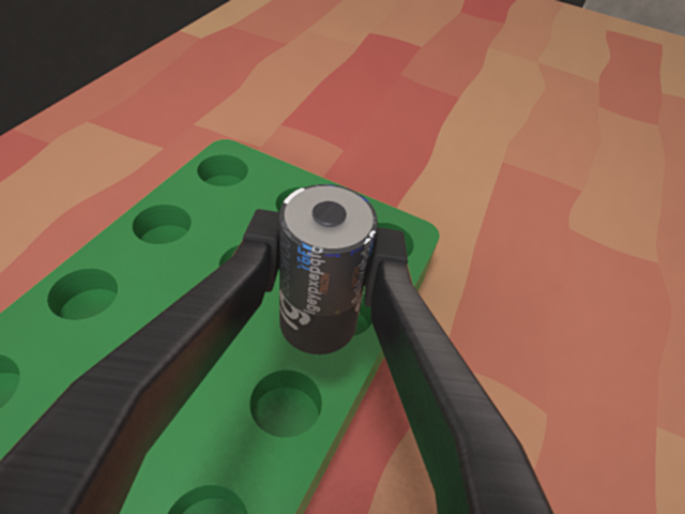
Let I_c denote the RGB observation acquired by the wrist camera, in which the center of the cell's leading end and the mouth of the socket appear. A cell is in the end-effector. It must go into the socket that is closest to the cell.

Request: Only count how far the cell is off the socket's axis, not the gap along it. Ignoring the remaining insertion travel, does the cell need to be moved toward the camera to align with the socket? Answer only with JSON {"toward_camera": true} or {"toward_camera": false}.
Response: {"toward_camera": true}
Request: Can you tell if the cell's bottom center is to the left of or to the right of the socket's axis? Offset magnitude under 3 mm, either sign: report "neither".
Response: Right
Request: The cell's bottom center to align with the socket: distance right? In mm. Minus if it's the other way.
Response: -8
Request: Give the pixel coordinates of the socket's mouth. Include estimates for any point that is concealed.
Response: [286, 402]
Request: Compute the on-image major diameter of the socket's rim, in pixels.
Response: 72 px
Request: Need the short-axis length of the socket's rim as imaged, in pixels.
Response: 67 px
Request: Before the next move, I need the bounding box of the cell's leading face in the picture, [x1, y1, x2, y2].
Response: [279, 291, 356, 355]
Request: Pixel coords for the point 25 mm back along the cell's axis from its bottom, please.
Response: [322, 275]
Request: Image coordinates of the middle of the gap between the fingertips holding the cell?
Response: [326, 245]
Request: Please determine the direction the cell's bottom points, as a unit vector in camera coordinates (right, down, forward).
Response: [-0.10, 0.65, 0.75]
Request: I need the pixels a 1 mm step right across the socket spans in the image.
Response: 2.6
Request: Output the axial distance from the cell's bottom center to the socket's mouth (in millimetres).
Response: 42 mm
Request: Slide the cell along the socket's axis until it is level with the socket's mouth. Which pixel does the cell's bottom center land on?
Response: [309, 380]
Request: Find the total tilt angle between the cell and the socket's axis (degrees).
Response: 1°
